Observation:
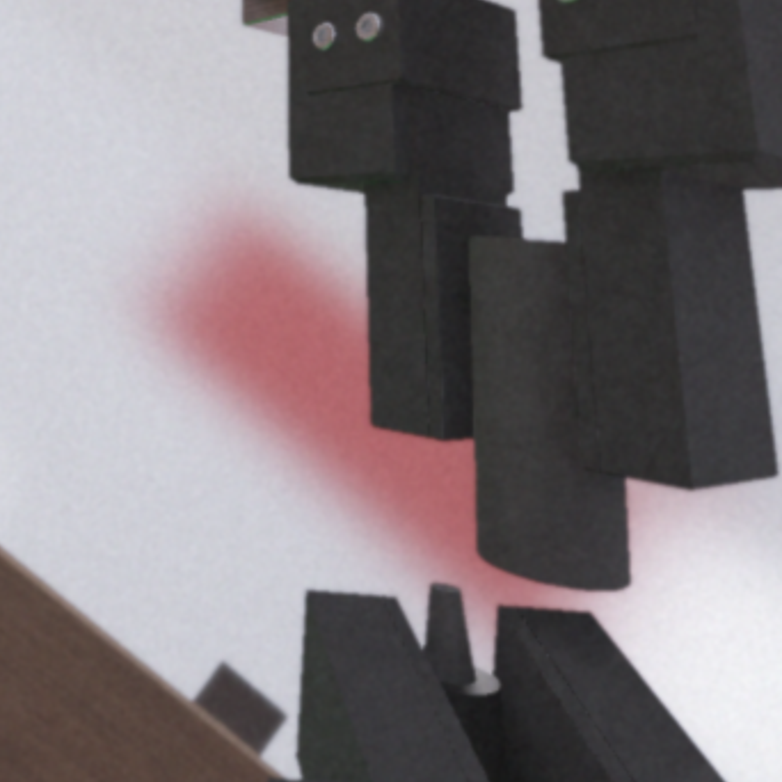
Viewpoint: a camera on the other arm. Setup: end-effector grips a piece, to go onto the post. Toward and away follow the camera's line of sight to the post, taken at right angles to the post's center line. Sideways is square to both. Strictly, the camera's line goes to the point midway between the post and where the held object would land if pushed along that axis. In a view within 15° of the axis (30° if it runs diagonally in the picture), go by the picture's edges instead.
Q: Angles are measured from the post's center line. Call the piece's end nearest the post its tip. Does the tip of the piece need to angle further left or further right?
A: Further right

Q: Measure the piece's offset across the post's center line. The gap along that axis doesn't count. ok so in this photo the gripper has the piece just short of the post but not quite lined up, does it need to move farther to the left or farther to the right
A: farther to the left

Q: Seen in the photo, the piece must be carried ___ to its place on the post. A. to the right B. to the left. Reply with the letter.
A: B
